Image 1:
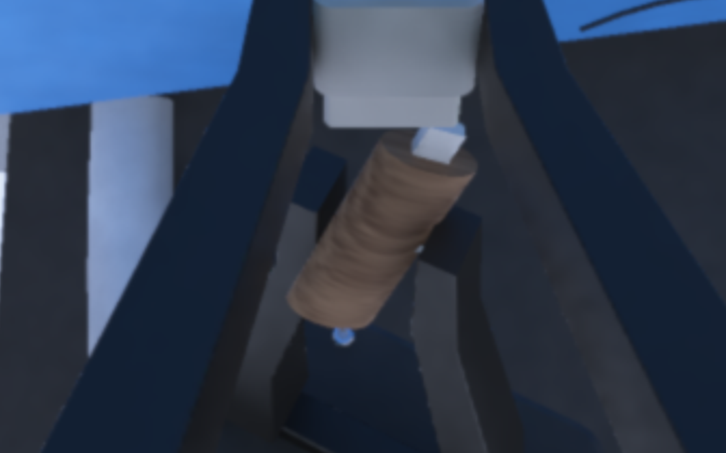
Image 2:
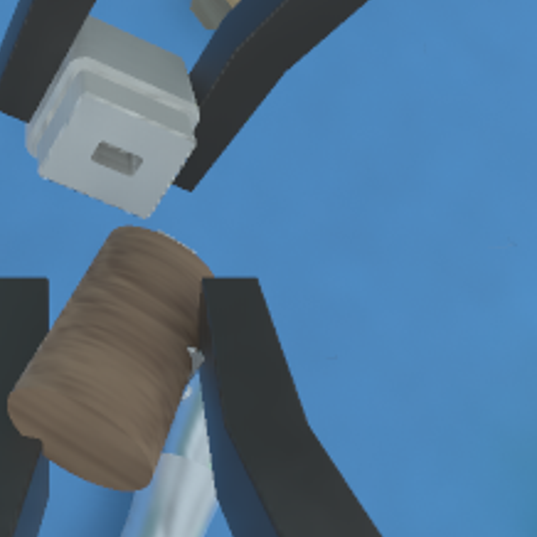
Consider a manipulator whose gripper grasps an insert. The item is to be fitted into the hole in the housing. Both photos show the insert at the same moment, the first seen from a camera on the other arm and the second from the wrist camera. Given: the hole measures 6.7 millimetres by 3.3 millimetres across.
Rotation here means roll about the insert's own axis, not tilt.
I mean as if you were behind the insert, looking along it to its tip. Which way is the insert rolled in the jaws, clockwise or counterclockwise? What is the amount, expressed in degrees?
28° clockwise

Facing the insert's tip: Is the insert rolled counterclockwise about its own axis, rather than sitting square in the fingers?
yes

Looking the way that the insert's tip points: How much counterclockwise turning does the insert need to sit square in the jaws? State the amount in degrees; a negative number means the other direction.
28

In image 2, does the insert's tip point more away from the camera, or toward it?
away
